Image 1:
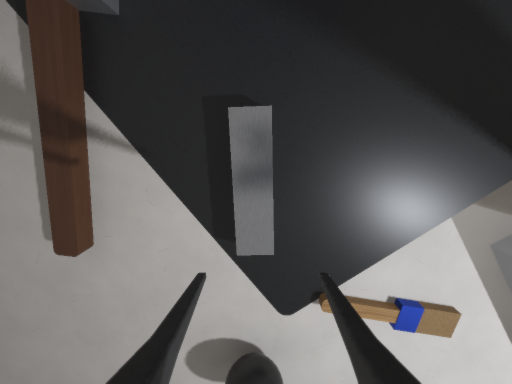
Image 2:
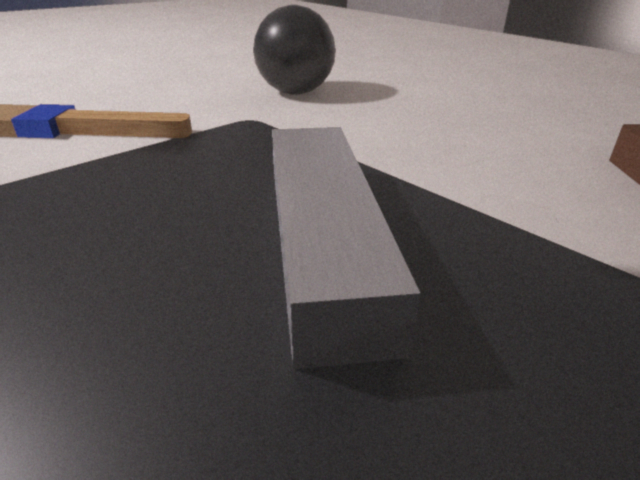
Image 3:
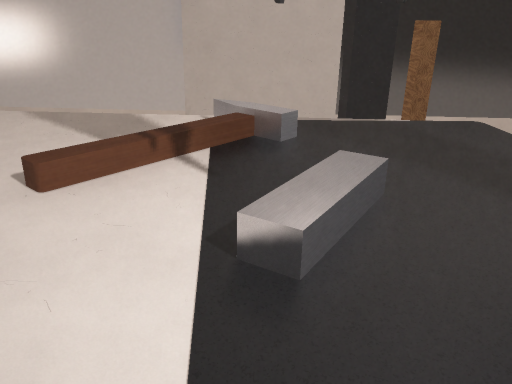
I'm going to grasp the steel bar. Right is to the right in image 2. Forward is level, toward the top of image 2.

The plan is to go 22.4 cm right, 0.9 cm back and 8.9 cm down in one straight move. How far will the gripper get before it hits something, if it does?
All the way
